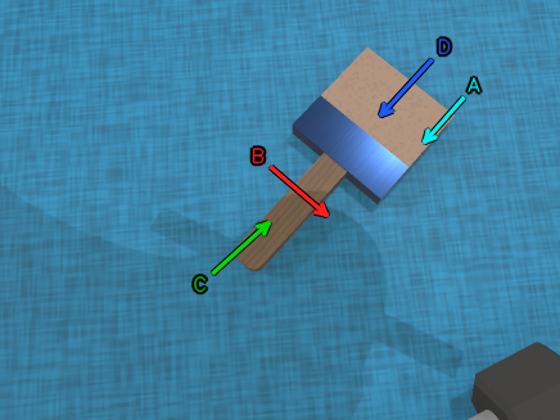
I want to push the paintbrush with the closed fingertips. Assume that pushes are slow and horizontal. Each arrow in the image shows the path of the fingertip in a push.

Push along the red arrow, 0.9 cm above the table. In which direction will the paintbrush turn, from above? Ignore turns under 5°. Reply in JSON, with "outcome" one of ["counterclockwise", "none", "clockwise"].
{"outcome": "counterclockwise"}
